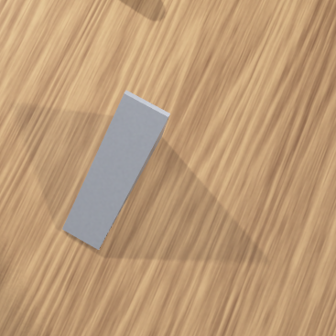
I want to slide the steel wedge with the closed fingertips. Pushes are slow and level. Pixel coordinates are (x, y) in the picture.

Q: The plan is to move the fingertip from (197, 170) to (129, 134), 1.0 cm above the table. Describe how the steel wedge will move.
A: It slides, and turns counterclockwise by about 35° (seen from above).
